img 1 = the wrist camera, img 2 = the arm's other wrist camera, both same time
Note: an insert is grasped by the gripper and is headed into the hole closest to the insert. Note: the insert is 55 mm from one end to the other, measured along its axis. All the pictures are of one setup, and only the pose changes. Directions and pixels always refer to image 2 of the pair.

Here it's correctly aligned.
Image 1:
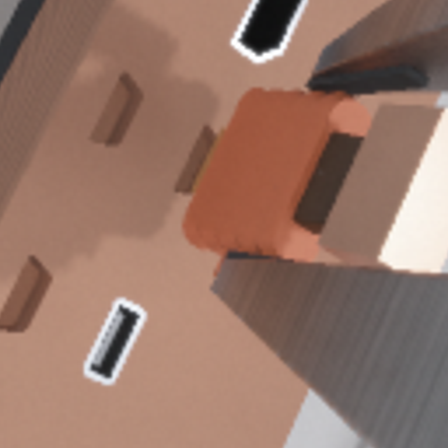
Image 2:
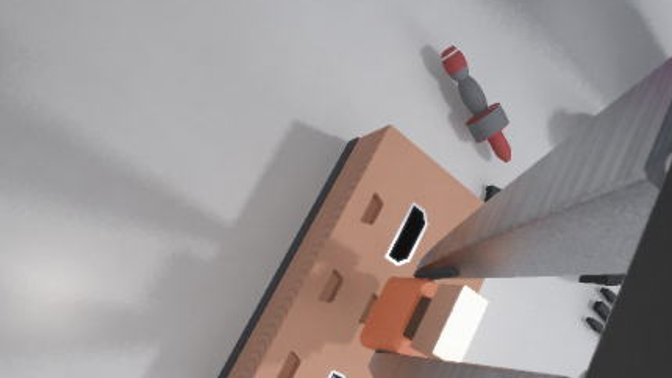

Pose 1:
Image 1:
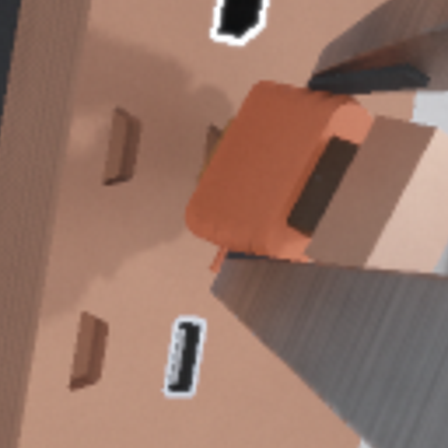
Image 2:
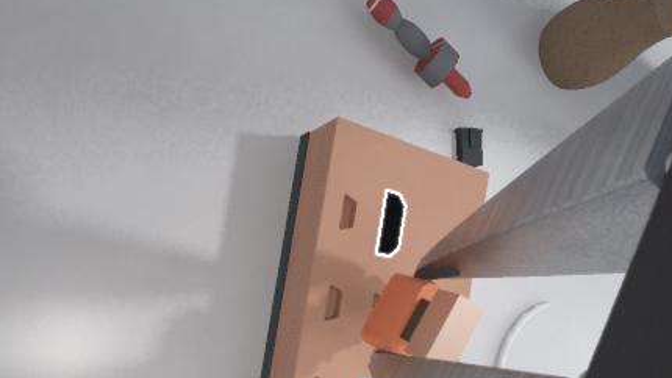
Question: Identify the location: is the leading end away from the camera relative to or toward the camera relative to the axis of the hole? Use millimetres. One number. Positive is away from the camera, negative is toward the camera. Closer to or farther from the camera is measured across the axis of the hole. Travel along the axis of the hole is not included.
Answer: -0.6
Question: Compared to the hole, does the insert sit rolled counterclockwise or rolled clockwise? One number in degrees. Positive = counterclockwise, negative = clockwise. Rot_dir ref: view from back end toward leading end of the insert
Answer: -19.4
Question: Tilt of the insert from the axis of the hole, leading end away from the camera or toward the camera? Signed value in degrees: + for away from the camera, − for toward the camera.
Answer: 2.9
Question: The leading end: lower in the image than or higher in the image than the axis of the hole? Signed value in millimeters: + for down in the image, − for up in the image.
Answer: -1.6
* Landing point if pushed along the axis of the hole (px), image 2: x=377, y=306

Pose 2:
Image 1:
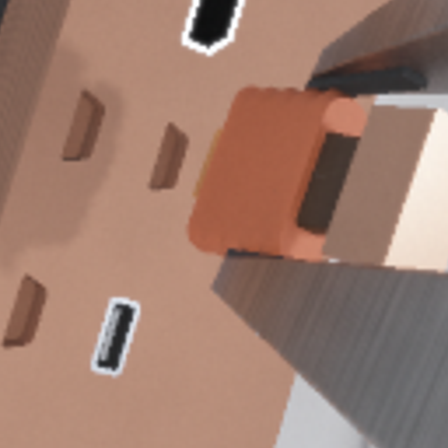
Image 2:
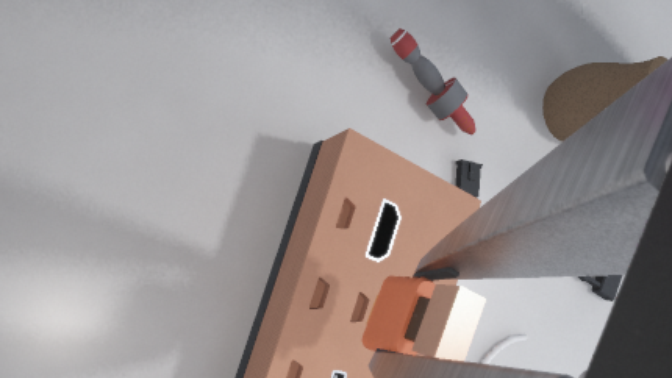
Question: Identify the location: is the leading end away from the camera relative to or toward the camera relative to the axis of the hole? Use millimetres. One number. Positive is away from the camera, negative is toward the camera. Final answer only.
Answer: -2.3
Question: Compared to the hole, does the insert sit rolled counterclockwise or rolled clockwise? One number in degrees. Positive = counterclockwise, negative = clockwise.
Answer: -3.9
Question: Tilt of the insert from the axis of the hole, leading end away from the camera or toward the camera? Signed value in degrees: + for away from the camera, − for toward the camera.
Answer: 0.0
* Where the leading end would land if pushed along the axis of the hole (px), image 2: x=355, y=308

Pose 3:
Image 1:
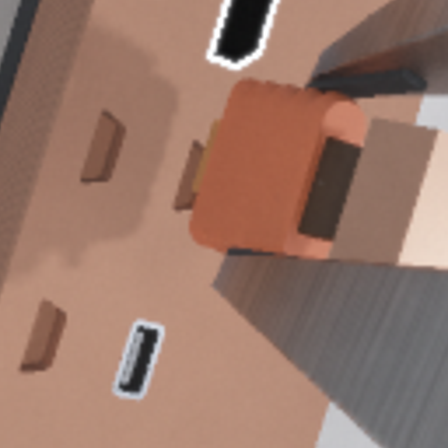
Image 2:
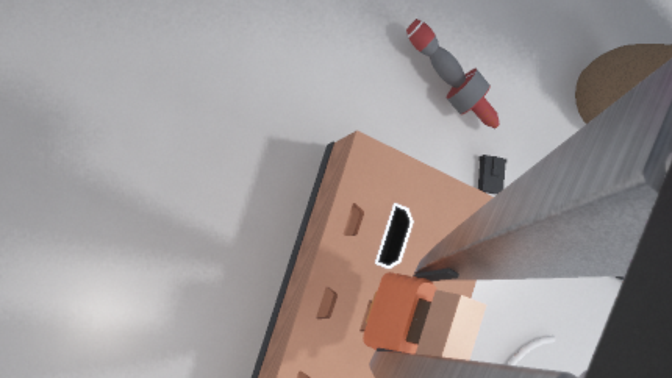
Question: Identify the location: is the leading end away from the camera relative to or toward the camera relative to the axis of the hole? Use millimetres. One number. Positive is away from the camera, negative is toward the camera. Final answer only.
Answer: -3.6
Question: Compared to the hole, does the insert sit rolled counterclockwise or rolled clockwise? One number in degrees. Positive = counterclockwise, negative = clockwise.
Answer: -0.1
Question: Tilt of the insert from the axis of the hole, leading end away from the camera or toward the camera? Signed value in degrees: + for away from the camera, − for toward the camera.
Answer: -7.1
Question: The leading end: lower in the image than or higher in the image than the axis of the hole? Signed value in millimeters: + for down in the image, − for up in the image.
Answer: -4.1
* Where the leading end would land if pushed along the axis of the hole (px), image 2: x=365, y=305

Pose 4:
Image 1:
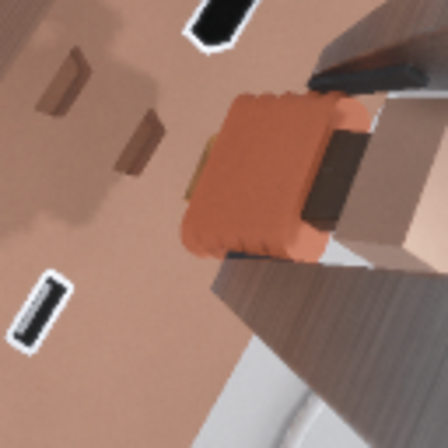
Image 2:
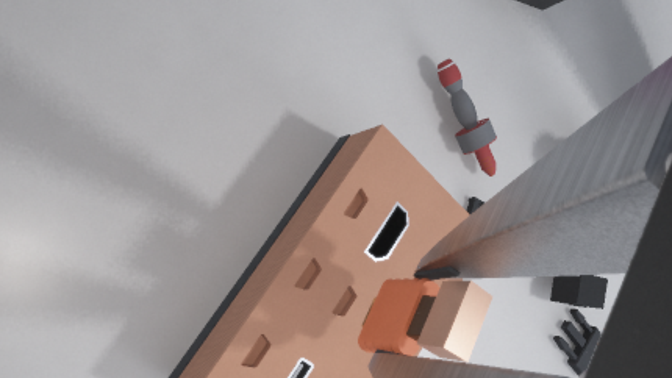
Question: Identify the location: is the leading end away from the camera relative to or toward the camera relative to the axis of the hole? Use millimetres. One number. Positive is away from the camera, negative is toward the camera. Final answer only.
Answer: 5.2
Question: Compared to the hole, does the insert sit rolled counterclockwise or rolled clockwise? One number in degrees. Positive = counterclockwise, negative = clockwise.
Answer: 5.7
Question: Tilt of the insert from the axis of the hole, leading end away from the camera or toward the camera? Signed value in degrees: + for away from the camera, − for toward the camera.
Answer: -1.6
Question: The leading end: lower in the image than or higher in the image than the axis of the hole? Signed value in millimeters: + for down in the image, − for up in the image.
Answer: 2.4
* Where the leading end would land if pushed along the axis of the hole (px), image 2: x=355, y=310

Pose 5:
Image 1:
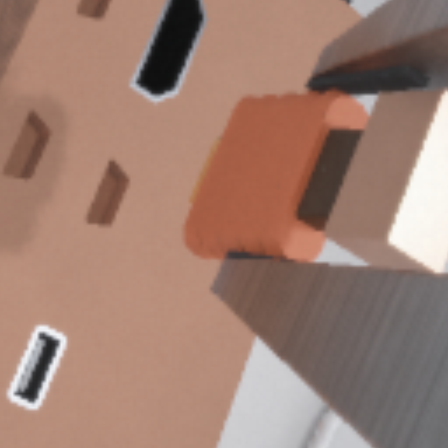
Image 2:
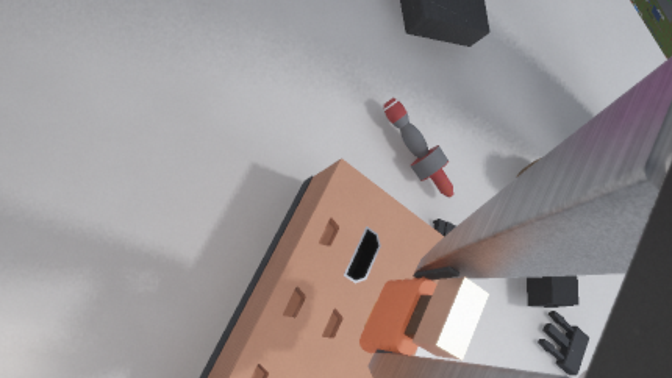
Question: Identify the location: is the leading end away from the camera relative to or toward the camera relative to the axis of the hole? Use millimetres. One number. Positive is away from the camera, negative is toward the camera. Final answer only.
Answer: 4.5
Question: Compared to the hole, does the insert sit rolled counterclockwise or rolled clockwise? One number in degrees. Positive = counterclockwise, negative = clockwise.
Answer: 1.0
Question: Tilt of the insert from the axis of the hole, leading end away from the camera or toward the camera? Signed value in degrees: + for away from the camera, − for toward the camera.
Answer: 3.2
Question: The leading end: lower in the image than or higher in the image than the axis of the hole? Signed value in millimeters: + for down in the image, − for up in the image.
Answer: -1.4
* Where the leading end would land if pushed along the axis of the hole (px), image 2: x=342, y=320
